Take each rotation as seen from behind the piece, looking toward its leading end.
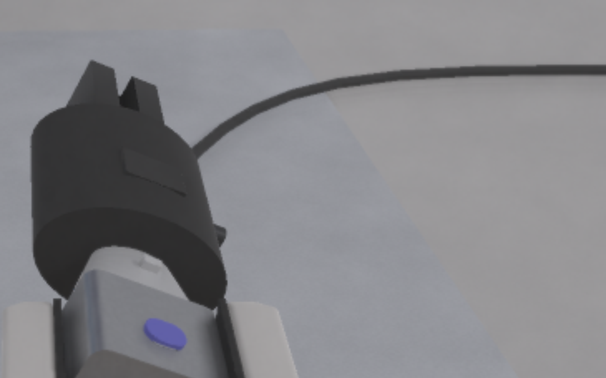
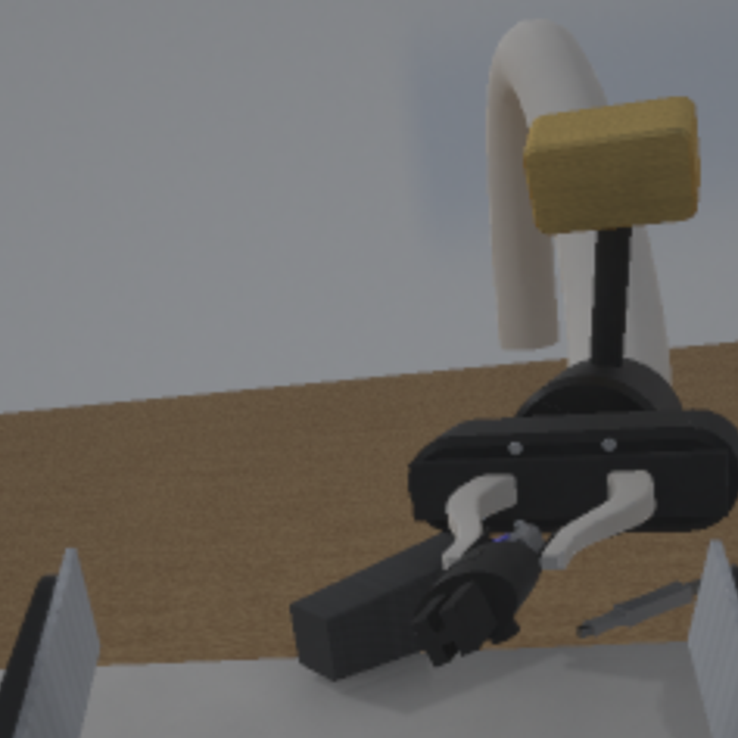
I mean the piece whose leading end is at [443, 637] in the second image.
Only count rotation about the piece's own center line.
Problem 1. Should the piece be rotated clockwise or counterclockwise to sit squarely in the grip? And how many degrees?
counterclockwise, 24 degrees
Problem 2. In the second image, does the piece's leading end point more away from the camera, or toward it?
toward
